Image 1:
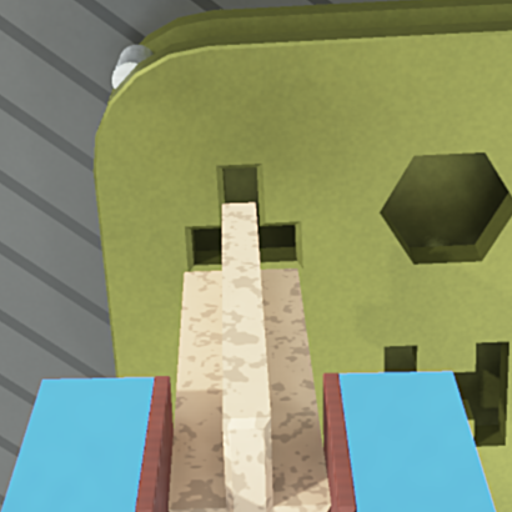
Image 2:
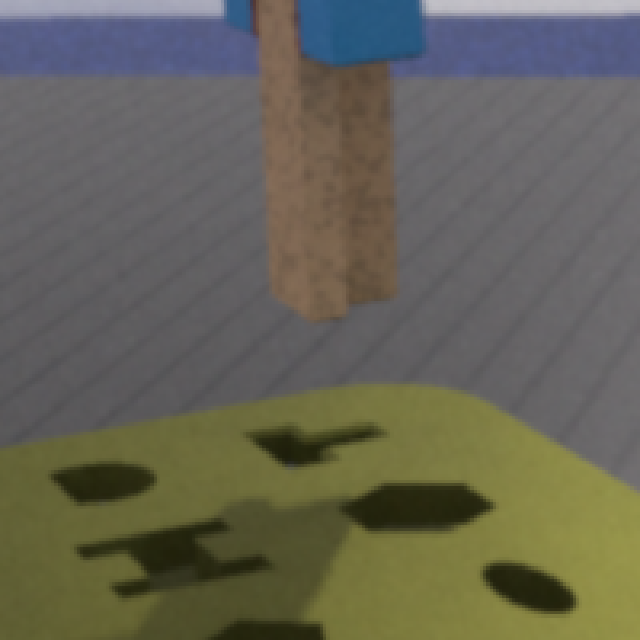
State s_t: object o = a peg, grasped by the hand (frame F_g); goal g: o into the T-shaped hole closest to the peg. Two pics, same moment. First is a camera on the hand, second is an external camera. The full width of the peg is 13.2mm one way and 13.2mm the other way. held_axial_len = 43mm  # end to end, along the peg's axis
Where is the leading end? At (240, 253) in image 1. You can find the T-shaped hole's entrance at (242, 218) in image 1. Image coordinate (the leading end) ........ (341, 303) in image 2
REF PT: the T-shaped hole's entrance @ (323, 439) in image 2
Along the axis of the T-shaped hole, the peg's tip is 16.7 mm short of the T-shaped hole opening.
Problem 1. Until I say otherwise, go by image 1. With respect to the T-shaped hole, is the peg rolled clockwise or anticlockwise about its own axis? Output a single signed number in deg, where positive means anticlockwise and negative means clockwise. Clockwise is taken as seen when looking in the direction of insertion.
-1

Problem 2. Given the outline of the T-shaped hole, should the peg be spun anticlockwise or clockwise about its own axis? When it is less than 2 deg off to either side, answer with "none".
none

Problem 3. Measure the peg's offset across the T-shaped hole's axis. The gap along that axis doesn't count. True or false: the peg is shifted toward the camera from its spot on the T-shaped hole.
True

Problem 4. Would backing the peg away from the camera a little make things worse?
No

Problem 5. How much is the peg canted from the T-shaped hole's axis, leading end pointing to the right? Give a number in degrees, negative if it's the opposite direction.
-1

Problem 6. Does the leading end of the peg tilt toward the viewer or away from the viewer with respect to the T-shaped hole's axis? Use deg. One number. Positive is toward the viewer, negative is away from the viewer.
-1

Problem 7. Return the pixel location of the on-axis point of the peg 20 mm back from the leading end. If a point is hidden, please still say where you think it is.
(243, 341)

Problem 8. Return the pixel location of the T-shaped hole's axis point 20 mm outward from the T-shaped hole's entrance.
(241, 292)

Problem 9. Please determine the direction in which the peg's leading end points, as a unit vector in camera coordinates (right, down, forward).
[-0.01, -0.35, 0.94]

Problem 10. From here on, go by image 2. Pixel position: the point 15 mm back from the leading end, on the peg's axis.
(336, 181)

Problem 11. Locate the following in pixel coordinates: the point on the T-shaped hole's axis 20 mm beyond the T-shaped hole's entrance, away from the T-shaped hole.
(313, 280)

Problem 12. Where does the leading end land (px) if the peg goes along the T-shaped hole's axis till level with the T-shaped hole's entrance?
(348, 435)

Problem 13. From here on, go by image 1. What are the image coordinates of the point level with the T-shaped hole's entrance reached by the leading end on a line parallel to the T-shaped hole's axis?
(241, 195)

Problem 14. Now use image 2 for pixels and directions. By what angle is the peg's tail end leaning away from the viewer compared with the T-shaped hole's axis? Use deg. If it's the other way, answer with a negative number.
-1

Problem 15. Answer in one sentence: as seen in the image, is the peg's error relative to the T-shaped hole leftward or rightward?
Its error is rightward.

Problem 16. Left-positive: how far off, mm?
-3.1 mm
